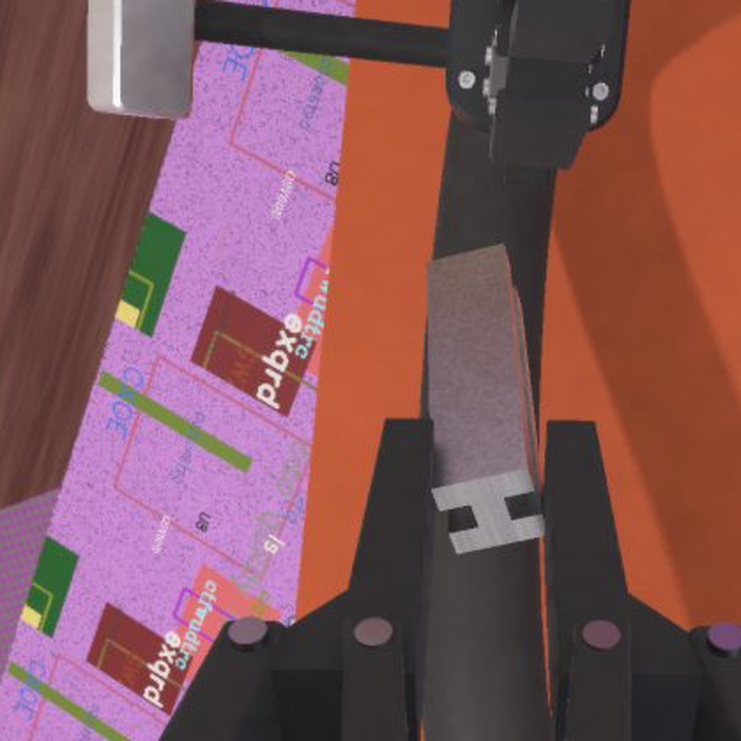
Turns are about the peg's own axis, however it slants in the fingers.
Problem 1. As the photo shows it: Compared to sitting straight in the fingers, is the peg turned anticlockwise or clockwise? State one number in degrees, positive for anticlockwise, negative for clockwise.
14.6
